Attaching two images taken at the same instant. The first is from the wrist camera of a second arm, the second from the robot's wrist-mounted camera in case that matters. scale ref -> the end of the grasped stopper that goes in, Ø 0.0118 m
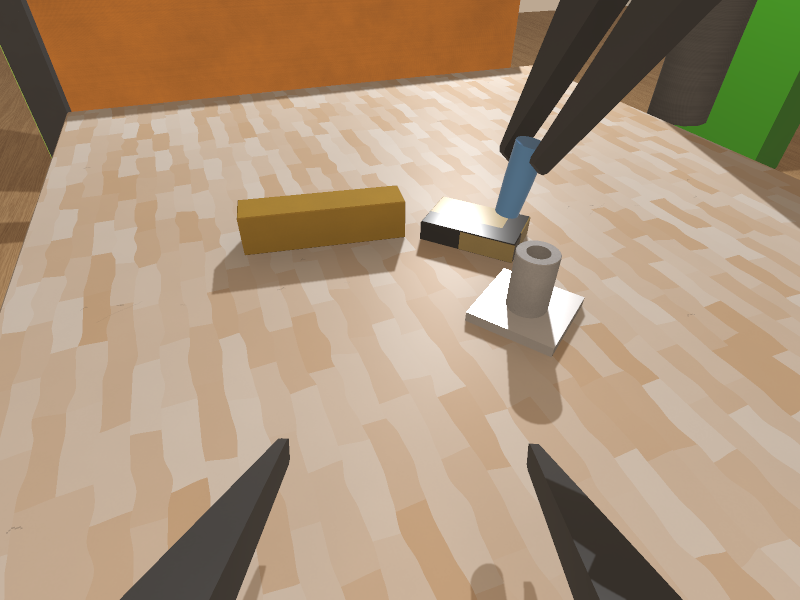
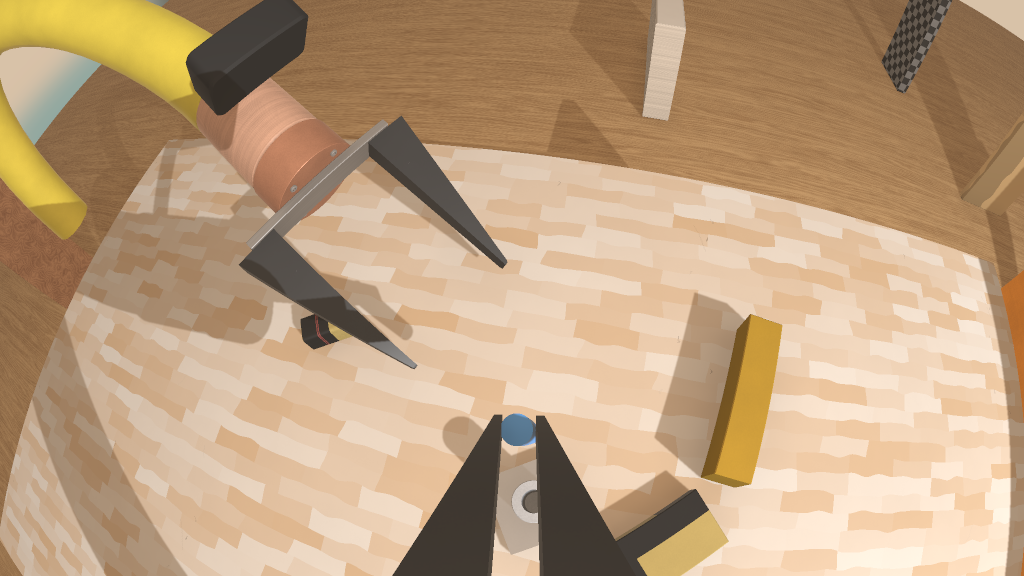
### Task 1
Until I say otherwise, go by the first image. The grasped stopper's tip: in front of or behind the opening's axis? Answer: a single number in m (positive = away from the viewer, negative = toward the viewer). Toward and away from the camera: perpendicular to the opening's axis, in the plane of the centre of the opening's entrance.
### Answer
-0.0240
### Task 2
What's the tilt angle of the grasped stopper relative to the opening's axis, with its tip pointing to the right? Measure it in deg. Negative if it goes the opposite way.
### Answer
-9.2
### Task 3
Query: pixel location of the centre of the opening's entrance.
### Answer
(538, 252)
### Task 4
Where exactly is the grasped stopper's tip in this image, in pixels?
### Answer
(506, 212)
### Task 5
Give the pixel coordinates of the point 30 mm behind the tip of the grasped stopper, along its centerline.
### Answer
(531, 144)
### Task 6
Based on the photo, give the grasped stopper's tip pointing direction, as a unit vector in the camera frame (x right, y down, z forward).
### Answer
[-0.18, 0.75, 0.63]
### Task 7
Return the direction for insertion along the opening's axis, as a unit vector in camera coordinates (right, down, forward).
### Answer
[-0.01, 0.77, 0.64]
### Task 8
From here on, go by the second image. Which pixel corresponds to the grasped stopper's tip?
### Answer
(528, 433)
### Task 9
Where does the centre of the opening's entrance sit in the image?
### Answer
(533, 501)
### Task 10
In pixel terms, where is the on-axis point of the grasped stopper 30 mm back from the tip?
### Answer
(516, 429)
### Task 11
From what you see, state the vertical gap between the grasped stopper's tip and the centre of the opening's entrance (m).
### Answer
0.0318 m
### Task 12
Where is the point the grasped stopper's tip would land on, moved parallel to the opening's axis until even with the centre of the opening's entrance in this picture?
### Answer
(531, 443)
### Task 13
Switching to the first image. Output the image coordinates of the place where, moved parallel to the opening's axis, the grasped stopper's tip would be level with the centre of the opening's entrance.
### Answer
(496, 273)
